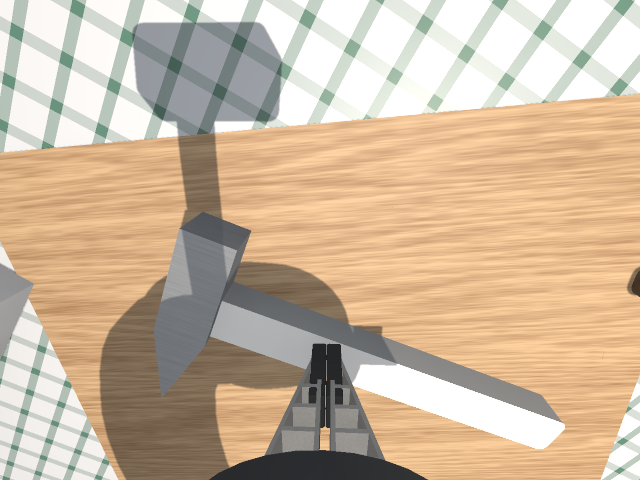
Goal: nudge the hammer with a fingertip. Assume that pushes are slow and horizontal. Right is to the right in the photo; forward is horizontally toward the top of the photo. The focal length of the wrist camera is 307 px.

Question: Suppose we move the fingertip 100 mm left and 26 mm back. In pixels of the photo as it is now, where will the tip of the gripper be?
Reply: (139, 391)

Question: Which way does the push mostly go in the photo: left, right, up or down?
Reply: left

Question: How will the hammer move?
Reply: It slides, and turns clockwise by about 15° (seen from above).
